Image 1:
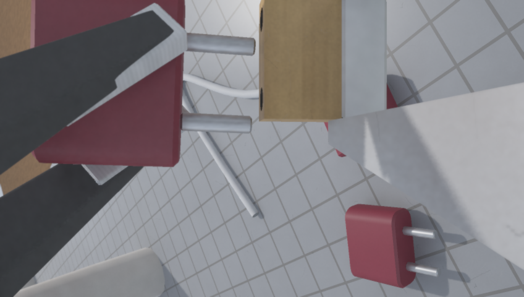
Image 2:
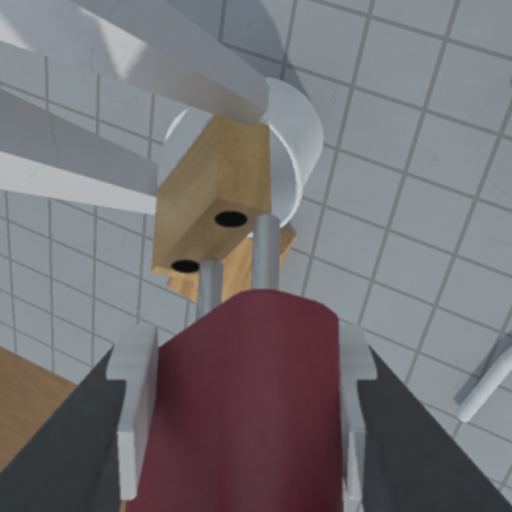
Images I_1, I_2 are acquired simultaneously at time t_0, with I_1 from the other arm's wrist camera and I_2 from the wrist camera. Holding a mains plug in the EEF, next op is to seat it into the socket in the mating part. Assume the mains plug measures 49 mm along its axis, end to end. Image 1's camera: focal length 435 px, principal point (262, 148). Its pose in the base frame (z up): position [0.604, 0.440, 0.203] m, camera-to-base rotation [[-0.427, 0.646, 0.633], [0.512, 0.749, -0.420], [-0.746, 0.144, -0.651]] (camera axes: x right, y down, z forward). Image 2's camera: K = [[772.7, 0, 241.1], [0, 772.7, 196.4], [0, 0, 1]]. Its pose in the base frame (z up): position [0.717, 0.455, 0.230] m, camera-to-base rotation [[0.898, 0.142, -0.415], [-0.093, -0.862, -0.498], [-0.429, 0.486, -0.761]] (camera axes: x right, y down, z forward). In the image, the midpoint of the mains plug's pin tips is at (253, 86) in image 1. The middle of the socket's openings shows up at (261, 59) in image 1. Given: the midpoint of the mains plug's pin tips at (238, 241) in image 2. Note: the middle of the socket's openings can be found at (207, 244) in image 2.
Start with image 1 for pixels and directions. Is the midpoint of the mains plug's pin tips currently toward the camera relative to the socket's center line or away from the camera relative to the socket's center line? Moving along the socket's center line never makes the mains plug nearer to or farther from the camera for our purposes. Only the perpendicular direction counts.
Away
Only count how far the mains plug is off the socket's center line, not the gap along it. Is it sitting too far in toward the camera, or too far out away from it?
Too far out away from it
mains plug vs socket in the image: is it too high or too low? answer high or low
low
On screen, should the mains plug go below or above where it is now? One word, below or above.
above
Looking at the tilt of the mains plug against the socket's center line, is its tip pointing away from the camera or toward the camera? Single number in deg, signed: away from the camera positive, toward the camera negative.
1
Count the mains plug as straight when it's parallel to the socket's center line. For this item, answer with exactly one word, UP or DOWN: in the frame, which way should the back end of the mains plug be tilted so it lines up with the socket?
DOWN
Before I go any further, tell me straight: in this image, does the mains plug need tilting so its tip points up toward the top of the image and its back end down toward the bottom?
Yes
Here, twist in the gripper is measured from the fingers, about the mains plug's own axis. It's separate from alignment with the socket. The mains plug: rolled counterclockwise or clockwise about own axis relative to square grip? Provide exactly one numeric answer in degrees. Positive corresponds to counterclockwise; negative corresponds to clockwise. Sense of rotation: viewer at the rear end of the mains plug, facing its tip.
-30
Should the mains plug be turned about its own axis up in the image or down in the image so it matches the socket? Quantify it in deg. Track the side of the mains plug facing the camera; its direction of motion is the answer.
Up, 3°
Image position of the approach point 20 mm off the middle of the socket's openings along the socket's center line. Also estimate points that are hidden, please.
(176, 57)
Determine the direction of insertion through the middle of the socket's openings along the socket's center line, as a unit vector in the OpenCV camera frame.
[0.99, 0.00, 0.12]
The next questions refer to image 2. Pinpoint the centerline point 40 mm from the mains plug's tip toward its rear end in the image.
(225, 486)
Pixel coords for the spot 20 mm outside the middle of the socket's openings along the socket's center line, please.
(204, 351)
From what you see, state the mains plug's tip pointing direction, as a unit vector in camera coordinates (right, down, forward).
[0.04, -0.85, 0.52]
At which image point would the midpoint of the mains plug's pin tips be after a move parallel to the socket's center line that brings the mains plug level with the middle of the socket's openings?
(238, 233)
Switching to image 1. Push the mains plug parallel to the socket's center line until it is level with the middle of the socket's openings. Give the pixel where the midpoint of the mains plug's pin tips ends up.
(259, 86)
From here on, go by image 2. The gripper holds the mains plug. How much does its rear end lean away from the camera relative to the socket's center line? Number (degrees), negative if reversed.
1
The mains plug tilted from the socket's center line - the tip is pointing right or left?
Right
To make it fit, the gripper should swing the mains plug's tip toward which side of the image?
Left
